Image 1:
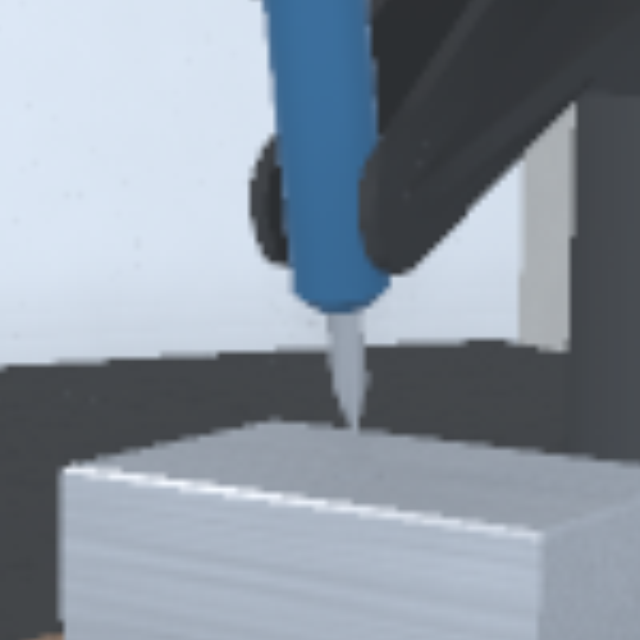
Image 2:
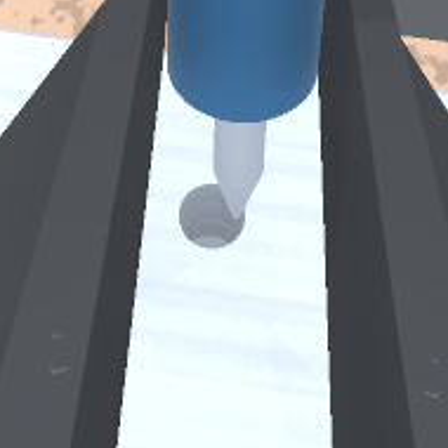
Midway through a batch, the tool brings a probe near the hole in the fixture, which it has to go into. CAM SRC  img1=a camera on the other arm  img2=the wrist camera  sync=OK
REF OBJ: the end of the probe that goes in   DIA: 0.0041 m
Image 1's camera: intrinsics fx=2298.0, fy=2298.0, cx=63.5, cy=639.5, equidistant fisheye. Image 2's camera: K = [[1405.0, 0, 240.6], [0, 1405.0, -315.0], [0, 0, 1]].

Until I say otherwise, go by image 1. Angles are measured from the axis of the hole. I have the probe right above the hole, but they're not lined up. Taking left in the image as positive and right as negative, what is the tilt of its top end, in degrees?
5°

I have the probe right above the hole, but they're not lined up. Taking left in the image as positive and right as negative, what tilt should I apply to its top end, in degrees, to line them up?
-5°

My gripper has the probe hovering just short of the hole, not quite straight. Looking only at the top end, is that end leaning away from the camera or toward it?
Toward the camera.

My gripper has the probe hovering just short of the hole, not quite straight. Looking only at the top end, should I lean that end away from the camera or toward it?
Away from the camera.

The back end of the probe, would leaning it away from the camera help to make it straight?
Yes

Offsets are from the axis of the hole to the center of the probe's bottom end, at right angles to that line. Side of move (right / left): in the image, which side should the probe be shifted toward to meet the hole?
Right

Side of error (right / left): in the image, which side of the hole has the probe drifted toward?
Left

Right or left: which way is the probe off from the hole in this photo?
It's off to the left.

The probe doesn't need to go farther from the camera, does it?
No, it doesn't.

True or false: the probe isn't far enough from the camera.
False
